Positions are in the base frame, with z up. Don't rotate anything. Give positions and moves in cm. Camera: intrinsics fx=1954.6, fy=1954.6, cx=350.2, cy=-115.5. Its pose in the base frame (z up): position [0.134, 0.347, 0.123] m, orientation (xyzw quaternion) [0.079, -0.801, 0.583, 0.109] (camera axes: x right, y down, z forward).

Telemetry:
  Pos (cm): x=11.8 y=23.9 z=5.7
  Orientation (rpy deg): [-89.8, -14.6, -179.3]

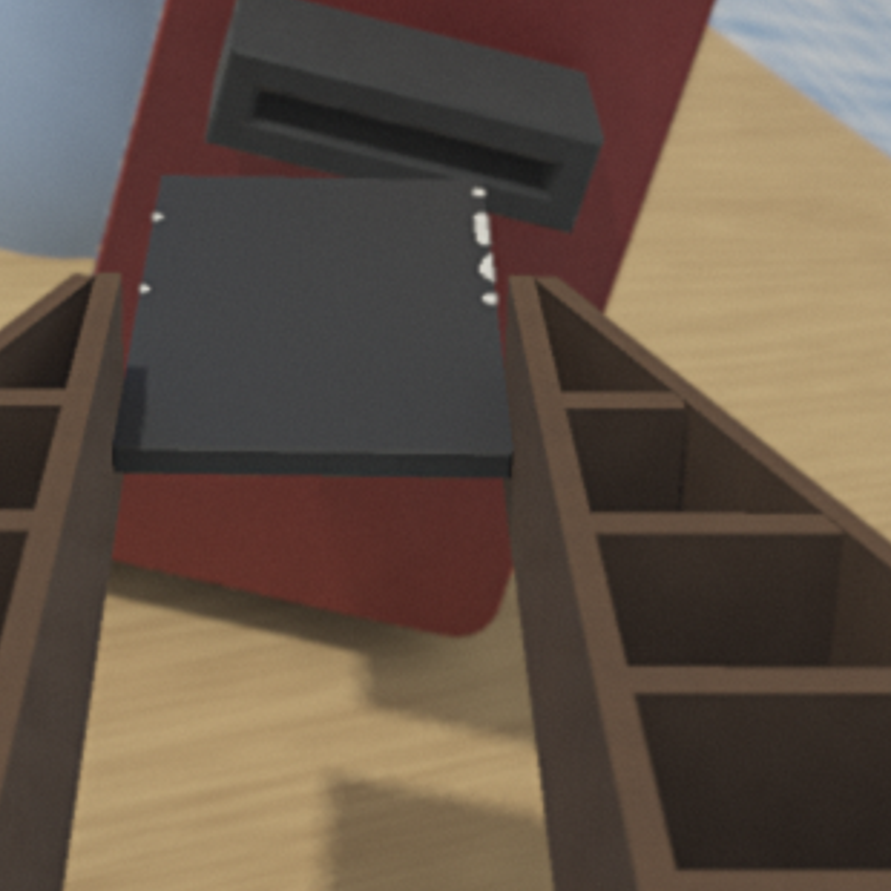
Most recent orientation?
[-89.8, -14.6, -179.3]
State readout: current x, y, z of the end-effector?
x=11.8 y=23.9 z=5.7
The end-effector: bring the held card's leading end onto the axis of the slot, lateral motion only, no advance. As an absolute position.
x=11.2 y=23.9 z=5.8
